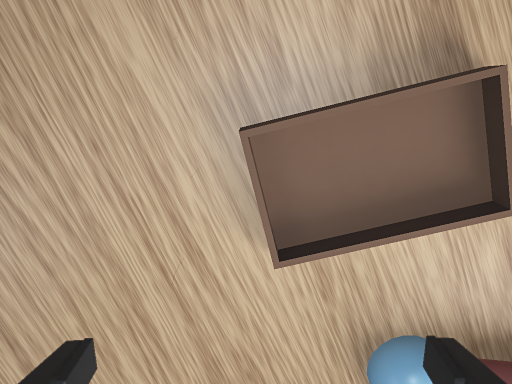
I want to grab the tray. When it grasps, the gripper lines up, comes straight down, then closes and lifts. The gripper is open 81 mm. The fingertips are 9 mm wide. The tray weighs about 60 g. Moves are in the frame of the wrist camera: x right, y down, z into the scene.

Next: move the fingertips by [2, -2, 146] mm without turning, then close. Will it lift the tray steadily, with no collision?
No.

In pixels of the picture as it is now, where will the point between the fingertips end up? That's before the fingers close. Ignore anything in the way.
[260, 252]

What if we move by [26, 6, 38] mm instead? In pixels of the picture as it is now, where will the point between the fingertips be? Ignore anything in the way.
[332, 323]

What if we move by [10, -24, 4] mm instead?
[298, 253]

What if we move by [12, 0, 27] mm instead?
[296, 316]

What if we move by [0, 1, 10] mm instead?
[259, 339]
